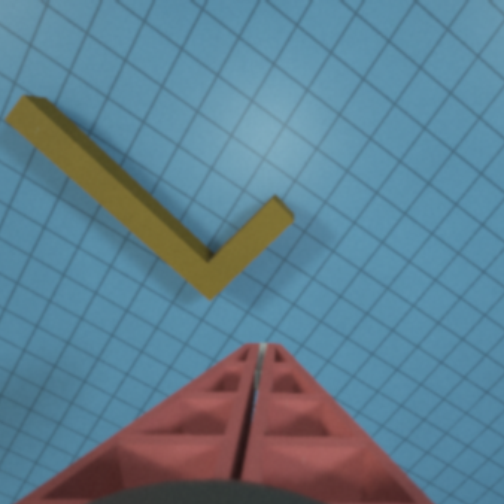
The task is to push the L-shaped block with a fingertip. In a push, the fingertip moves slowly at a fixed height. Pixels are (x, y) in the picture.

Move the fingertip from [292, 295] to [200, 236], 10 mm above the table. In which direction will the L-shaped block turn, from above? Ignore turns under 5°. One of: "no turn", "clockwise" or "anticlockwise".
no turn

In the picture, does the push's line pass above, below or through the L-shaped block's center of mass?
Through it

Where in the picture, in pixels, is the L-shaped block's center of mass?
[166, 213]

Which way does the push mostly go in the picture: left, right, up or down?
left
